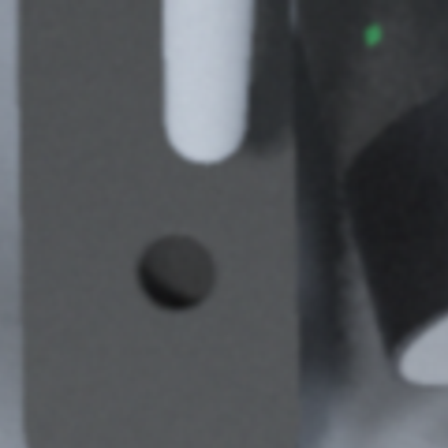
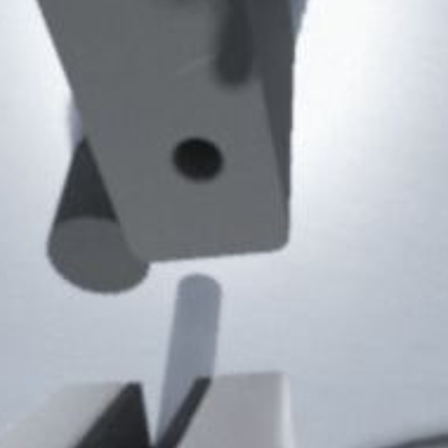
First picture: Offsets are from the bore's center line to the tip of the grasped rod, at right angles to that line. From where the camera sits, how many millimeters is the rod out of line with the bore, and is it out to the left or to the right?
2.5 mm, to the right

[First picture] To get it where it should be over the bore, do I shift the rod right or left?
left

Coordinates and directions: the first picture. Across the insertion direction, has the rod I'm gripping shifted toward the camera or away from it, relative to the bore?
It has shifted toward the camera.
